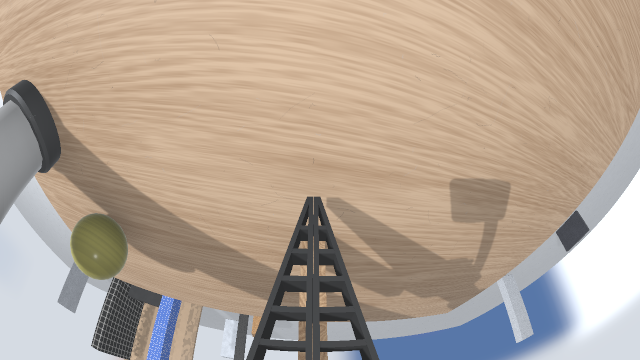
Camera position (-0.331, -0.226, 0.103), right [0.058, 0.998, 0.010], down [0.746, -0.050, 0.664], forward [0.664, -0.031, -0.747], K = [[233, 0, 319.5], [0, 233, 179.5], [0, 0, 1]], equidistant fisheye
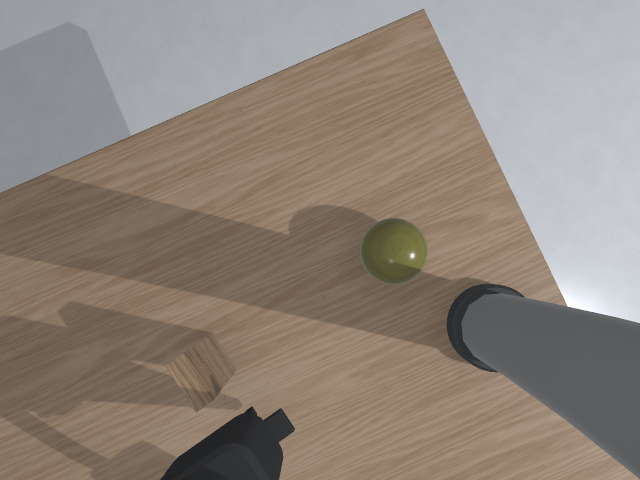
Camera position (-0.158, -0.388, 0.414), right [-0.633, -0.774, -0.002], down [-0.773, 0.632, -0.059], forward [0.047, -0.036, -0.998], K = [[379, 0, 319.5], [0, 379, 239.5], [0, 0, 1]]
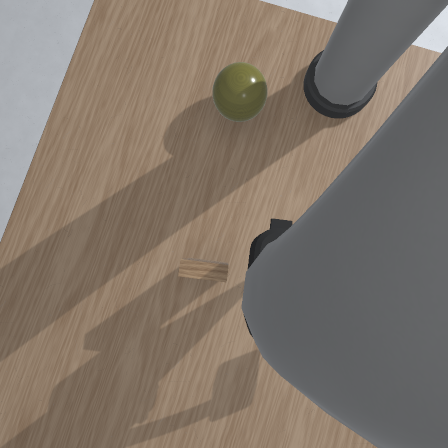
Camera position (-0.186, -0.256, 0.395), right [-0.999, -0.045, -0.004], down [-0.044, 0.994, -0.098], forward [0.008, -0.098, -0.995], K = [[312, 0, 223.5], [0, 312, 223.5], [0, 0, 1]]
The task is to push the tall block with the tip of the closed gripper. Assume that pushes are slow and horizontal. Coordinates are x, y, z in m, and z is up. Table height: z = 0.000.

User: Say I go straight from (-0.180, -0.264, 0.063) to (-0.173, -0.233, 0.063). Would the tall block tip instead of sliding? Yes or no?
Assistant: Yes
